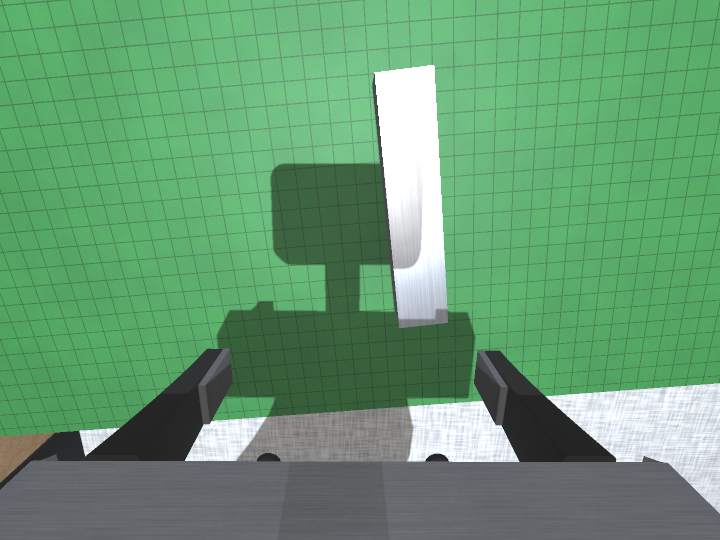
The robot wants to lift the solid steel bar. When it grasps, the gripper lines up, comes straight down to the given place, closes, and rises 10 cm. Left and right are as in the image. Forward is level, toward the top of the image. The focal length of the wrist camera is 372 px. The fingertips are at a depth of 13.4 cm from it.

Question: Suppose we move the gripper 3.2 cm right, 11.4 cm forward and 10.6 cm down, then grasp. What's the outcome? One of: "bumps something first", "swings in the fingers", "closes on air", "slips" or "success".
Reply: swings in the fingers

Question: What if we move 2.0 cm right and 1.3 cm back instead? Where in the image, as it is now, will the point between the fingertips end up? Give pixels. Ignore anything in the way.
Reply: (408, 396)

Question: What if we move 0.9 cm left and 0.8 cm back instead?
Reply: (329, 384)

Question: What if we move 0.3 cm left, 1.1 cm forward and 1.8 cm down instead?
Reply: (345, 317)

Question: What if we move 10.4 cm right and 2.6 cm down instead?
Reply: (594, 331)
